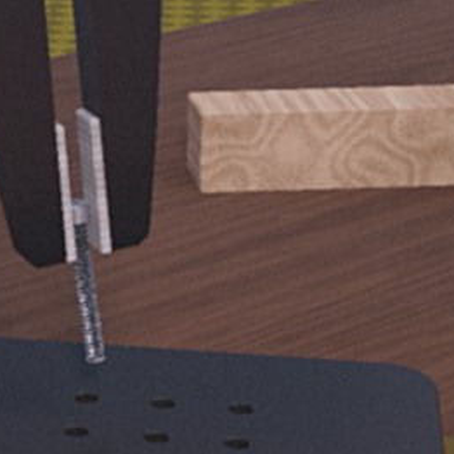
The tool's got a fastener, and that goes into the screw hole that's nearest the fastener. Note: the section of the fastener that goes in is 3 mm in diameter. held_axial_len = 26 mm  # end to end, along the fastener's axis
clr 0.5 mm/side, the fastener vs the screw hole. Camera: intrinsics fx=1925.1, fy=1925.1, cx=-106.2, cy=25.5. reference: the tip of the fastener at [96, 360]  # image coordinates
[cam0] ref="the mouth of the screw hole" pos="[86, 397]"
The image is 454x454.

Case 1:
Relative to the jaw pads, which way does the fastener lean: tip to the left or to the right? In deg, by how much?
Left, 1 degree
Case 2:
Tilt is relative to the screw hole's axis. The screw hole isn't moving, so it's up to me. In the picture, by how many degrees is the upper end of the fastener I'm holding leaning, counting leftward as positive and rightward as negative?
8°
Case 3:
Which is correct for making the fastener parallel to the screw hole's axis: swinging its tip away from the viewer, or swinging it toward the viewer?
Away
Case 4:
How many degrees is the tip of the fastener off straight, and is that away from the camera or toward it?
6°, toward the camera
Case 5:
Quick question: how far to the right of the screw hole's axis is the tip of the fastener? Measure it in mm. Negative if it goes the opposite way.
1.5
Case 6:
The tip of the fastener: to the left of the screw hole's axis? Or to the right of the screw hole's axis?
Right
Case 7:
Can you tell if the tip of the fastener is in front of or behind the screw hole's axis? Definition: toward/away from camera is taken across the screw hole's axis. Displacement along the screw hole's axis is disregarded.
In front
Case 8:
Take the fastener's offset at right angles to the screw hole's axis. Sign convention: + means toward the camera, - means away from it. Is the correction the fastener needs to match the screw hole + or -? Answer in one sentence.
The correction is -.
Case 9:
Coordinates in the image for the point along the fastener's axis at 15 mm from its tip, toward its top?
[83, 269]
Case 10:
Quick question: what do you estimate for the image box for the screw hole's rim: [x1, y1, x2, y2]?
[74, 392, 98, 402]
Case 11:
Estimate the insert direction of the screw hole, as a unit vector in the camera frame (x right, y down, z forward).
[0.02, 0.97, 0.24]
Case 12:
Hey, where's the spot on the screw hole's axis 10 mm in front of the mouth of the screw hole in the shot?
[86, 340]
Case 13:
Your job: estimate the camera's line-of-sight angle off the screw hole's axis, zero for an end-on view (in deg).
65 degrees
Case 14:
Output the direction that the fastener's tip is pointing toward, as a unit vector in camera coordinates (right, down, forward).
[0.15, 0.98, 0.12]
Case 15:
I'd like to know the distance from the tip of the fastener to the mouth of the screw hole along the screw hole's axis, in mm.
8.0 mm
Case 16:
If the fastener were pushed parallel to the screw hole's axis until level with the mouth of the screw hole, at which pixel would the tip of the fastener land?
[96, 405]
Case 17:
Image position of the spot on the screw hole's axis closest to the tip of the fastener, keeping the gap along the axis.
[86, 351]
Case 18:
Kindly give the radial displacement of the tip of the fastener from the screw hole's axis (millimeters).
3.6 mm
